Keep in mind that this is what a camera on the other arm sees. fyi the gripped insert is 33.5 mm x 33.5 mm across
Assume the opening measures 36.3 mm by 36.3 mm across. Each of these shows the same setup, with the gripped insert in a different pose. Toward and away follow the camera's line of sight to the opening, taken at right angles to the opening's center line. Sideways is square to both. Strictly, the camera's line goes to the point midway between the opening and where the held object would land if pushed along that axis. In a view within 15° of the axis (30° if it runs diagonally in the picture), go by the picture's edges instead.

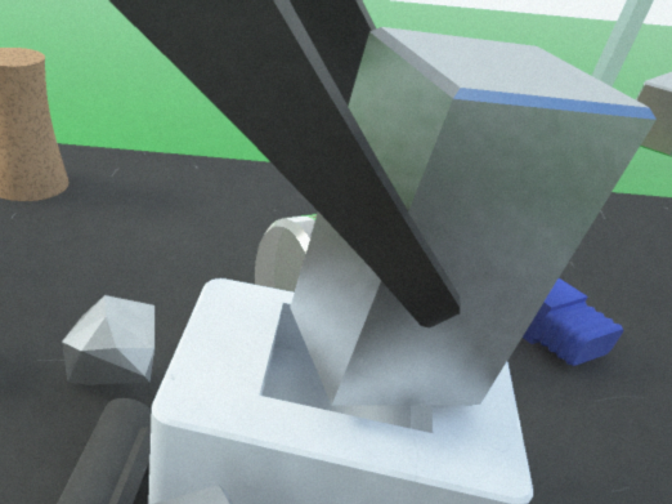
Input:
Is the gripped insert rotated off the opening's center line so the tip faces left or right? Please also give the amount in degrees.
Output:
Left, 4°

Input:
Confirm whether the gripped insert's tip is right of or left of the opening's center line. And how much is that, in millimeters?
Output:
Right, 5.6 mm

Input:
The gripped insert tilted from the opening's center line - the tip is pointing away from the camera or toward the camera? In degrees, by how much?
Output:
Toward, 2°

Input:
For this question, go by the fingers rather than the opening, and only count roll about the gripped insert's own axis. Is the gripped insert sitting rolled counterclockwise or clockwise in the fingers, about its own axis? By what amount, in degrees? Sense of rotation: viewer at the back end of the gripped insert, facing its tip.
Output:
Counterclockwise, 27°

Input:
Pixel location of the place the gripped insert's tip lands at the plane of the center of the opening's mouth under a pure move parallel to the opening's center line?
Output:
(374, 364)

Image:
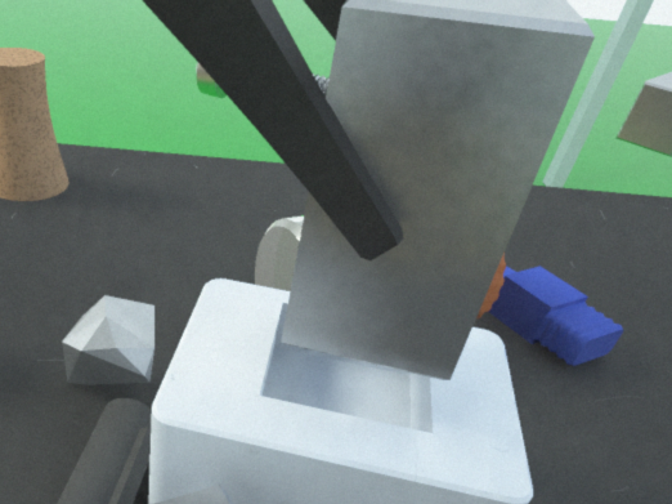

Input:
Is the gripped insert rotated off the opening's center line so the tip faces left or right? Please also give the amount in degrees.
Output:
Right, 1°

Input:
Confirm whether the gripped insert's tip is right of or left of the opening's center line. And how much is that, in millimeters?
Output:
Right, 1.5 mm

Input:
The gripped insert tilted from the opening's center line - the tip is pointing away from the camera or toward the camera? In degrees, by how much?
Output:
Toward, 1°

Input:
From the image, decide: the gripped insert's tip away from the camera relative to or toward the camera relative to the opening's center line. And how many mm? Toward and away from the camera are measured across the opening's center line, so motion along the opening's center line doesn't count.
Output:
Away, 1.7 mm

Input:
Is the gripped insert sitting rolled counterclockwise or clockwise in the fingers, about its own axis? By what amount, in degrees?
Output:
Counterclockwise, 17°

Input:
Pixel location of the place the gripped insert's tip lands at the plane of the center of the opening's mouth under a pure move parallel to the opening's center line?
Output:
(357, 358)

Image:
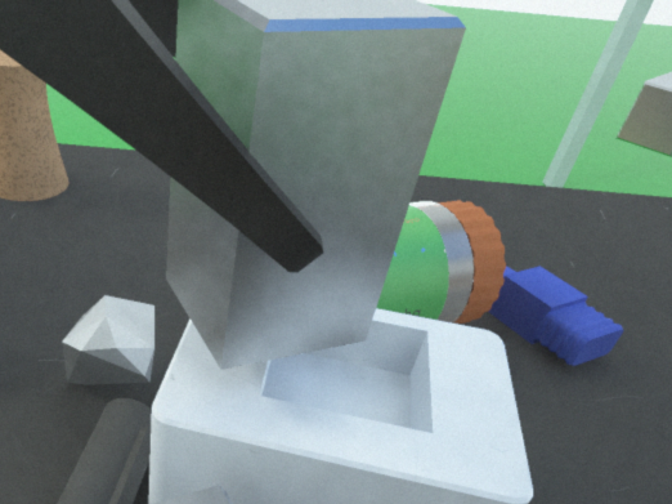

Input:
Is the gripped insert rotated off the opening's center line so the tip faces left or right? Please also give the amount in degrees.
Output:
0°

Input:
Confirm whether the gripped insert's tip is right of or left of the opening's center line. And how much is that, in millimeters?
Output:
Left, 21.9 mm

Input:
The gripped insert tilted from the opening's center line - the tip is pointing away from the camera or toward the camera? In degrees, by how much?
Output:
0°

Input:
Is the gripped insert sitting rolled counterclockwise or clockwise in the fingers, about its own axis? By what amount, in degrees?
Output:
Counterclockwise, 26°

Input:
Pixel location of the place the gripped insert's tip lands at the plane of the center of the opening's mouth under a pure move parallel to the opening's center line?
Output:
(255, 343)

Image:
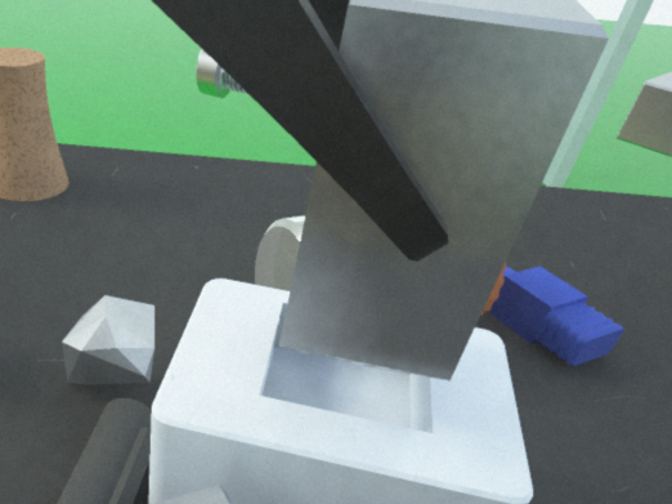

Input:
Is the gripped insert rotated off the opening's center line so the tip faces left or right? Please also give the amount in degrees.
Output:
0°

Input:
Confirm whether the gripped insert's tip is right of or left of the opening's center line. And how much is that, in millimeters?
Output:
Right, 0.5 mm

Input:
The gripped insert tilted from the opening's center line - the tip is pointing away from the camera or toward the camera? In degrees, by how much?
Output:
0°

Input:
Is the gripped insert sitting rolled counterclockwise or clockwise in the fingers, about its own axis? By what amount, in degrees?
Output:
0°

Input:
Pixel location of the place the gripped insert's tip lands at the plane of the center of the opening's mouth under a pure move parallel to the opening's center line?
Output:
(352, 361)

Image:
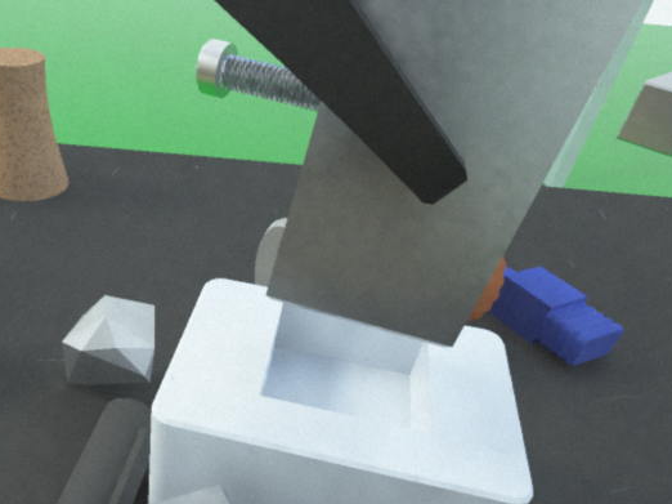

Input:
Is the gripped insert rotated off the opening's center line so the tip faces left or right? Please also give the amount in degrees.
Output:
Left, 5°

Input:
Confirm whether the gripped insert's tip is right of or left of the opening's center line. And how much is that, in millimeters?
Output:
Left, 2.9 mm

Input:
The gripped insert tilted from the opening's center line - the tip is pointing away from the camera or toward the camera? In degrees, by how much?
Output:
Toward, 4°

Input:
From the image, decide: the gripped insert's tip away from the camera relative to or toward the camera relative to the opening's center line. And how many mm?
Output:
Toward, 7.1 mm

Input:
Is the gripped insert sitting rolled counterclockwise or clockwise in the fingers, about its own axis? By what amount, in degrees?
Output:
0°

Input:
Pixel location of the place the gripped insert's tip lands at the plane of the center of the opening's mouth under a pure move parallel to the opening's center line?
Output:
(331, 376)

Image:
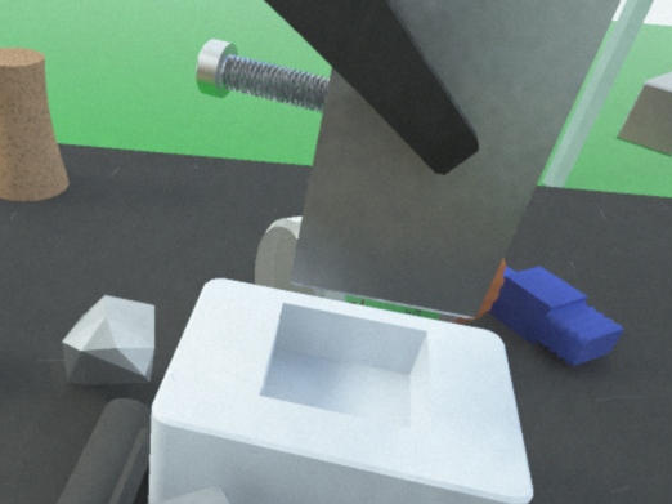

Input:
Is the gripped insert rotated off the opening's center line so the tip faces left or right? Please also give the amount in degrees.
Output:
0°

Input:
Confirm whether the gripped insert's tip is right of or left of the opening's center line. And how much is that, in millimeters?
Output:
0.0 mm

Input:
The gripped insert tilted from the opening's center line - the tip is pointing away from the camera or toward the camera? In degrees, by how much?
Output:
0°

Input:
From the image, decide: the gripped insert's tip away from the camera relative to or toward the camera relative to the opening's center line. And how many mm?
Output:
0.0 mm

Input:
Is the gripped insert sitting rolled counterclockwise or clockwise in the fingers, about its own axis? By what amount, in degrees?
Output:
0°

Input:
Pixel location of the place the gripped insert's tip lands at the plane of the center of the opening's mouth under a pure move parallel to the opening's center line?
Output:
(349, 360)

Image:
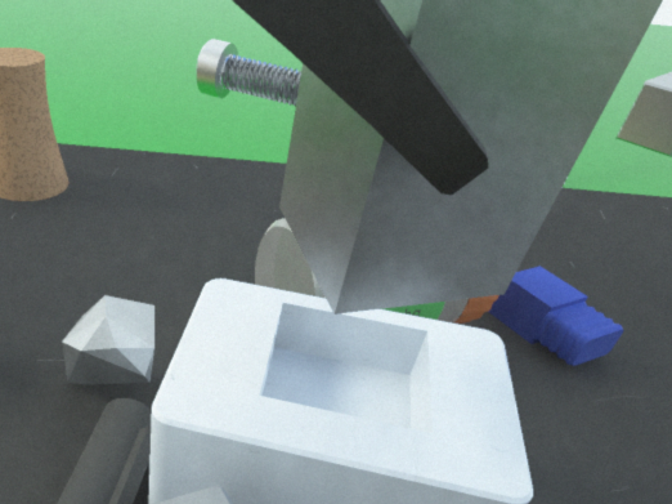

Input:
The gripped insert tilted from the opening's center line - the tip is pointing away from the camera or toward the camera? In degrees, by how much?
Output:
Away, 7°

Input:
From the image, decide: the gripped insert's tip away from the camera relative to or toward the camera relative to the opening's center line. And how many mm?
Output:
Away, 0.1 mm

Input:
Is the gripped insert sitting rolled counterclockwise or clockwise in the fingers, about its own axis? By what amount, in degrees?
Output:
Counterclockwise, 26°

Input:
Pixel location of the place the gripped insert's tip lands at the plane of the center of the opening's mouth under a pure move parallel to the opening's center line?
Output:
(349, 360)
